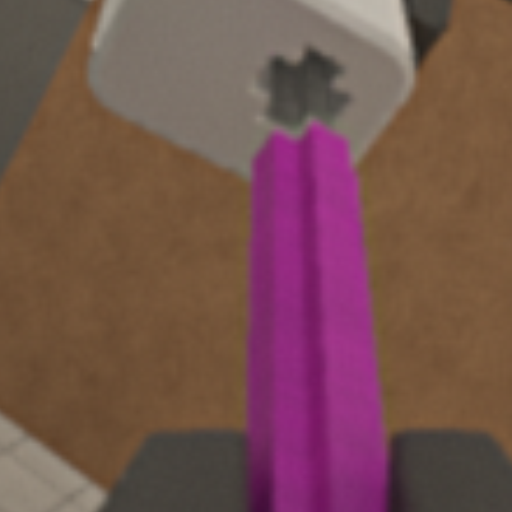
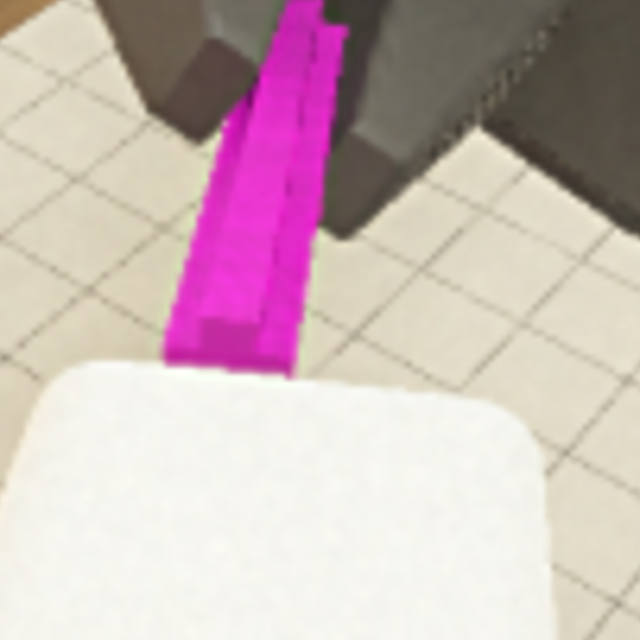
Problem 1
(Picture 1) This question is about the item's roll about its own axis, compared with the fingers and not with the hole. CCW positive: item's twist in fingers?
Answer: -31°
